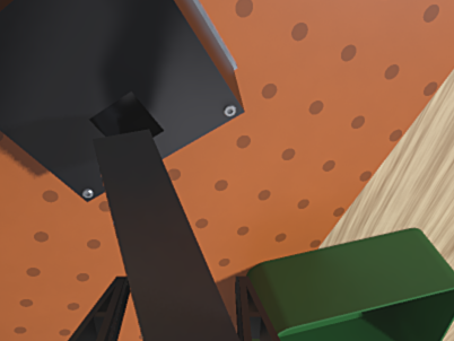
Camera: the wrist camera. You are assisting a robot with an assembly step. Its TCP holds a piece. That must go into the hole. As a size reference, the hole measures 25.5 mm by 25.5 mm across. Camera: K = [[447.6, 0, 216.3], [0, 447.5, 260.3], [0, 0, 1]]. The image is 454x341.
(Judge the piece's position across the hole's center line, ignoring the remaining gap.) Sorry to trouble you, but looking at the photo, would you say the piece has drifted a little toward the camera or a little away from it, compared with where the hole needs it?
toward
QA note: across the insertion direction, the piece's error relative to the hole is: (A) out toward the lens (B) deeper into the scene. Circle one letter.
A
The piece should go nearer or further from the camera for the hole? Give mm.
Further, 1.0 mm.
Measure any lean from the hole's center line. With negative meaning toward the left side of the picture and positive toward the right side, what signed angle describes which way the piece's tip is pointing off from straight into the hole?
-11°
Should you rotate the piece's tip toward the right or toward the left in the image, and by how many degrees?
Toward the right, 11°
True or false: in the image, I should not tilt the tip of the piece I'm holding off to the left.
True
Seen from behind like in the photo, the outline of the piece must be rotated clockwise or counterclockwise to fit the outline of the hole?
counterclockwise
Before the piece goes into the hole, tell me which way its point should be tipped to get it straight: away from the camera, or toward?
Toward
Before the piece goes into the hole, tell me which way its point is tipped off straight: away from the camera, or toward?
Away
